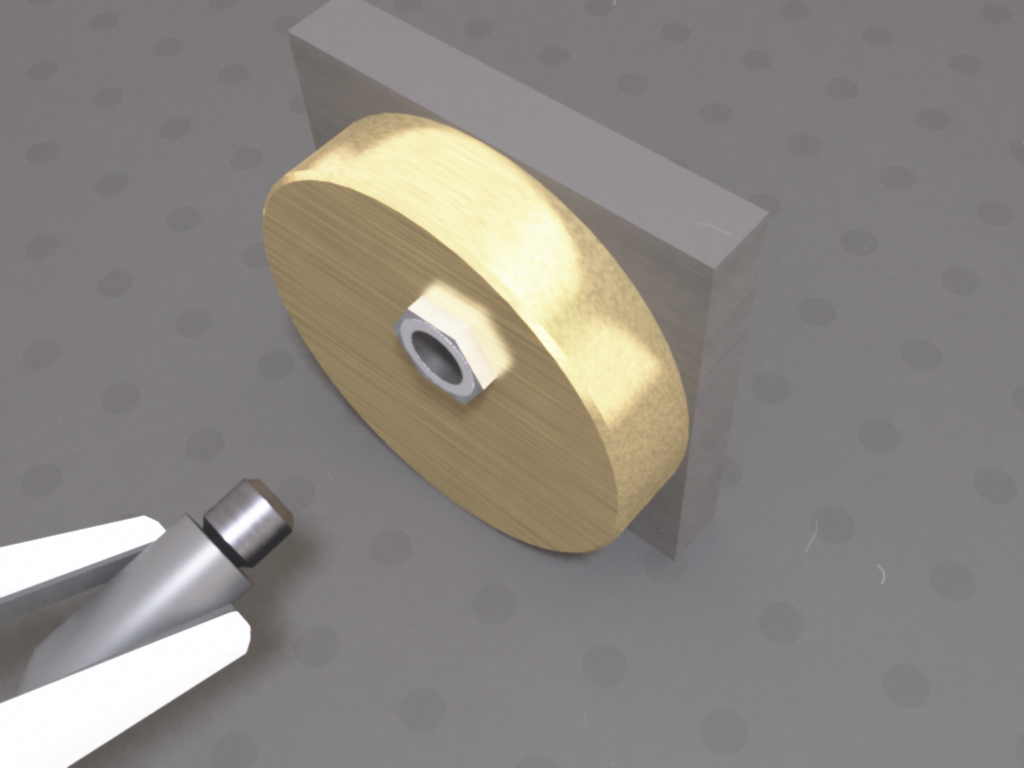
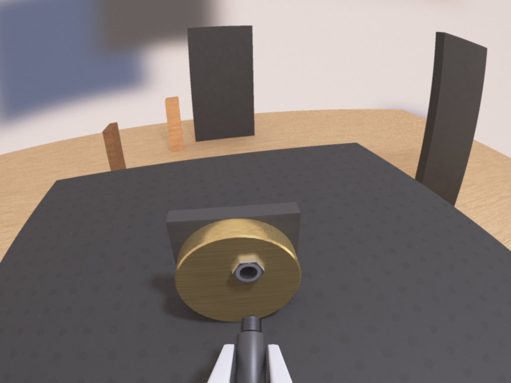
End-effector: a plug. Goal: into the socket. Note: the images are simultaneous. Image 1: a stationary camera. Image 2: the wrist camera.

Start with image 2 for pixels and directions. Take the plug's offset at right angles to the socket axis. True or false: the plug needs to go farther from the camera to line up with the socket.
False

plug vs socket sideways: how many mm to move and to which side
2.1 mm, right

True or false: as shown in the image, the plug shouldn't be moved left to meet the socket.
True

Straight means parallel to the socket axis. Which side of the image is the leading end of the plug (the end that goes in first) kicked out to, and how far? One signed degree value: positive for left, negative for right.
-7°

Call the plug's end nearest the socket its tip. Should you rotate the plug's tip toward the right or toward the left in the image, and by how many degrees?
Toward the left, 7°

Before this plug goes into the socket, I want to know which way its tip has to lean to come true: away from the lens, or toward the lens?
Away from the lens
